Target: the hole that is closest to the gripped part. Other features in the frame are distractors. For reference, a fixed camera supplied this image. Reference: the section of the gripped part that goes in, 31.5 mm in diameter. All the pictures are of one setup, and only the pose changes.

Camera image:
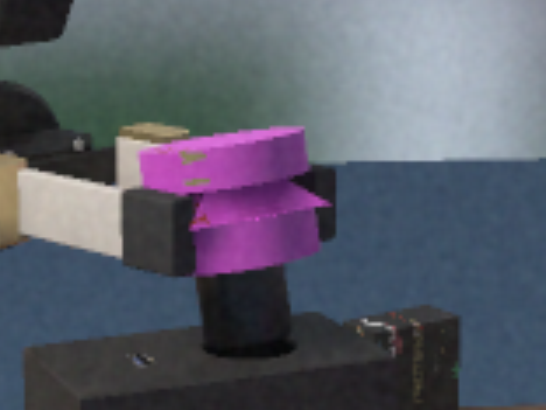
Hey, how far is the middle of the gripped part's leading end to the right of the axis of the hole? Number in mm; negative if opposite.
-0.1

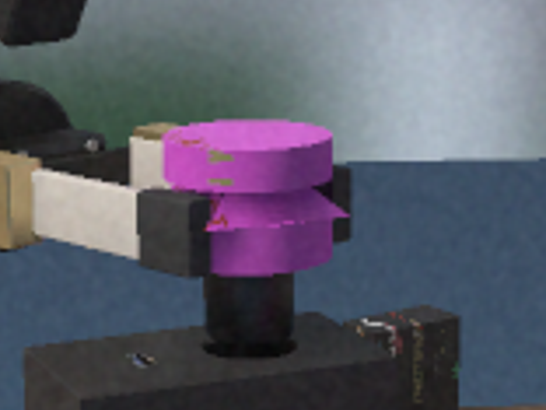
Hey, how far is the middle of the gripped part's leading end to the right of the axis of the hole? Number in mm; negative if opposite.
0.0

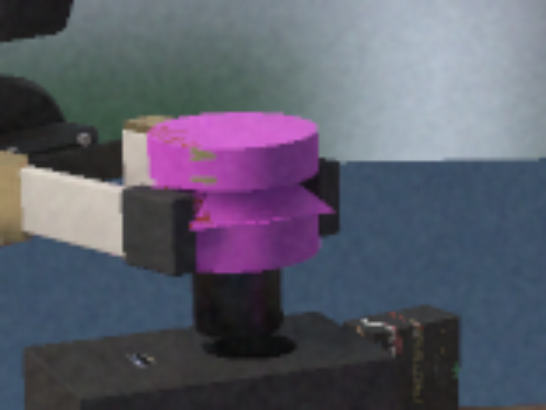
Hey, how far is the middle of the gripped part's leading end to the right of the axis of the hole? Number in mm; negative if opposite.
-4.0

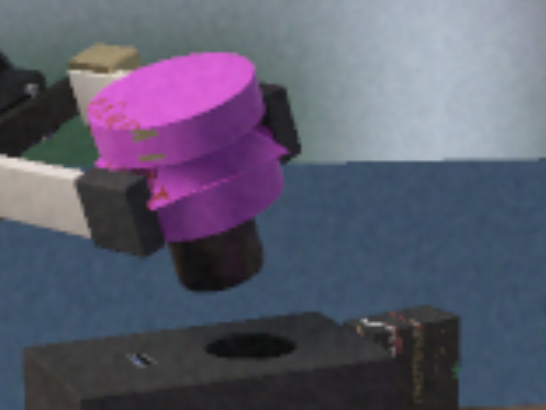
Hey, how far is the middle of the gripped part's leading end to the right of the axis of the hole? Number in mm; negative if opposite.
-9.3

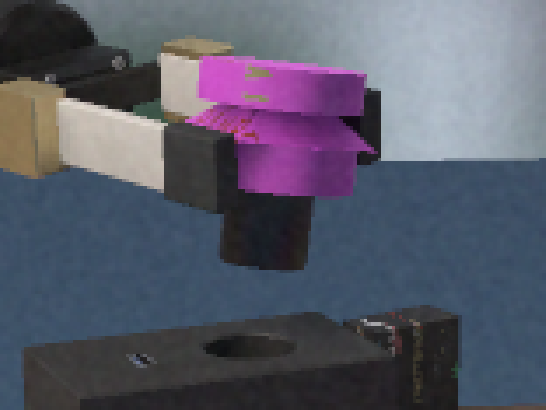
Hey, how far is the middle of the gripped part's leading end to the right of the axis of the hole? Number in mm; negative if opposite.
4.7

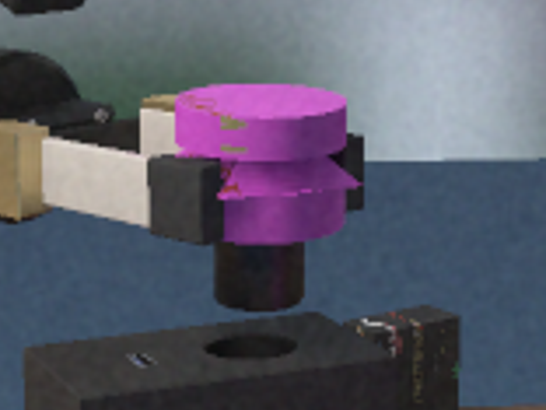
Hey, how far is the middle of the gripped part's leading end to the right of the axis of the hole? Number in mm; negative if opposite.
3.2

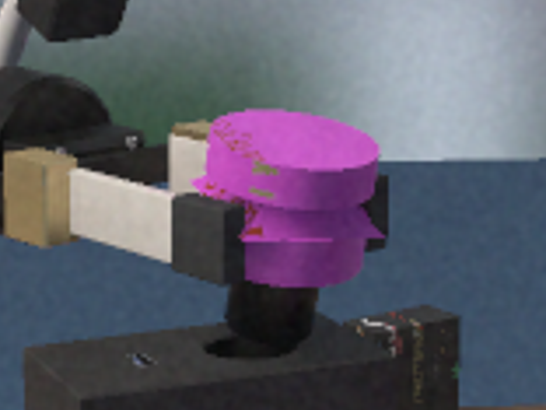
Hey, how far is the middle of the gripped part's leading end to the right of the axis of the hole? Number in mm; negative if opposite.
6.7
